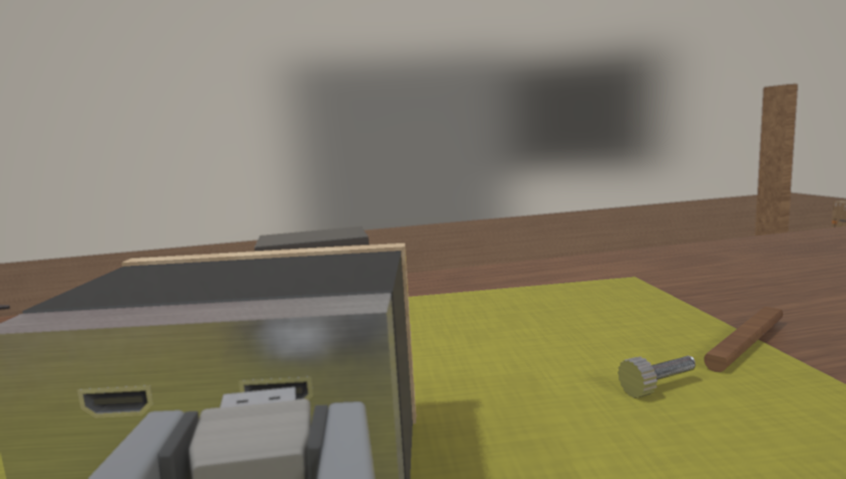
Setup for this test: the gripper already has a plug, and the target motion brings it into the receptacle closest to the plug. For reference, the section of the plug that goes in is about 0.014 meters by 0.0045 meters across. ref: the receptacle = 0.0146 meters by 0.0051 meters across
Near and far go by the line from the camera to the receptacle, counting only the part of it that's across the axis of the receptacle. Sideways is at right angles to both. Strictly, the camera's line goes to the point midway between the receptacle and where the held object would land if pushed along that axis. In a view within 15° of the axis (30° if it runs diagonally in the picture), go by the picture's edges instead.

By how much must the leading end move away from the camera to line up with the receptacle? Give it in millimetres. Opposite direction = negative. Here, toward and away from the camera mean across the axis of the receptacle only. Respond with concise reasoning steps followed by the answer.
Leading end at (260, 400), receptacle at (276, 393)
Gap along the axis ≈ 12.4 mm
Pushed straight in, it lands at (276, 375)
Its miss has a component of 15.2 px closer to the camera
Scale that way ≈ 4.06 px/mm
Offset = 15.2 / 4.06 = 3.7 mm
=> 3.7
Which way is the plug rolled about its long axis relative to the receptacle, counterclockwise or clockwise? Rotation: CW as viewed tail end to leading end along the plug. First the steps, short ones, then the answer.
Across its leading end, its midline runs from (224, 404) to (295, 397)
Matched to the receptacle, that would run from (225, 406) to (295, 395)
So it's rolled about 3° clockwise
=> clockwise
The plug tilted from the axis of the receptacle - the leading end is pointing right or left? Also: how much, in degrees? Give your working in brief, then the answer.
Leading end at (260, 400)
20 mm back along its center line: (253, 452)
If it were straight, that would be at (227, 453)
The difference has a component of 21.8 px right
At about 5.81 px/mm, that's 21.8 / 5.81 = 3.8 mm
Its tail end leans asin(3.8 / 20) = 11° that way, so its leading end points left
=> left, 11°
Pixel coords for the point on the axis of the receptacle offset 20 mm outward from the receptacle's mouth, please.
(250, 439)
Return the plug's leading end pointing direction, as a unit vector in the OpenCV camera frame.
[-0.22, -0.19, 0.96]
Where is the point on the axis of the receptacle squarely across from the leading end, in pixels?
(261, 420)
